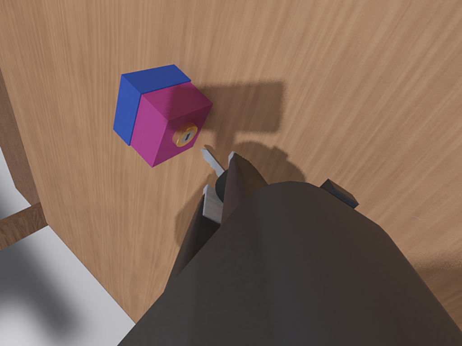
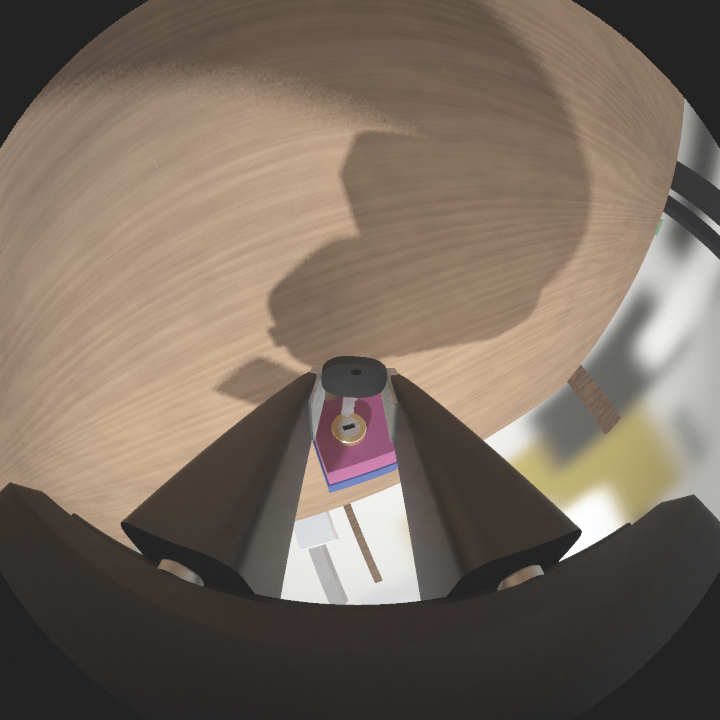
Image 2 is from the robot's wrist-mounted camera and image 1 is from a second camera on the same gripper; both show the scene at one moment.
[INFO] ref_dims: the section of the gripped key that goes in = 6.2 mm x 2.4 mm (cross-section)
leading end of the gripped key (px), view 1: [202, 149]
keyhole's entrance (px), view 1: [187, 136]
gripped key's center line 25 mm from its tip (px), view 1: [224, 177]
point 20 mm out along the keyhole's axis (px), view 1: [207, 156]
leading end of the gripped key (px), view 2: [347, 414]
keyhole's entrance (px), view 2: [348, 426]
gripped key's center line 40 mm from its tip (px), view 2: [355, 372]
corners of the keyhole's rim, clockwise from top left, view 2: [342, 426], [353, 422], [355, 427], [344, 430]
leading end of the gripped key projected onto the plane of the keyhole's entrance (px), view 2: [346, 427]
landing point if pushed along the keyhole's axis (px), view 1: [188, 135]
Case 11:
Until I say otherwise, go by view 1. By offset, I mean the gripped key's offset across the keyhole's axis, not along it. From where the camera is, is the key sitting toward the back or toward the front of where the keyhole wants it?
front
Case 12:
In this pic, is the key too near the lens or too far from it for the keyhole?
Too near
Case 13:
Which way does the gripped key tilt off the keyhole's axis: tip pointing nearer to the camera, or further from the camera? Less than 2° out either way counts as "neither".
further
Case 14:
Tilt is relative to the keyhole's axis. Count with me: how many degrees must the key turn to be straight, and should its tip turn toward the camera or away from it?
4 degrees, toward the camera.
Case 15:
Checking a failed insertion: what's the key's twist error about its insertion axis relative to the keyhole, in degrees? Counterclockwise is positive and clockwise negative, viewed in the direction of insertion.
-21°
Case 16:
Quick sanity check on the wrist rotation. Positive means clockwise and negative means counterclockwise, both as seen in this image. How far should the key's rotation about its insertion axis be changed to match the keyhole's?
-21°
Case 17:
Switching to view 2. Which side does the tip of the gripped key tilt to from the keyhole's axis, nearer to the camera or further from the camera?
further
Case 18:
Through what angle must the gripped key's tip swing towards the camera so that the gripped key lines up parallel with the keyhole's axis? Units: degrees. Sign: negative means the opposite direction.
6
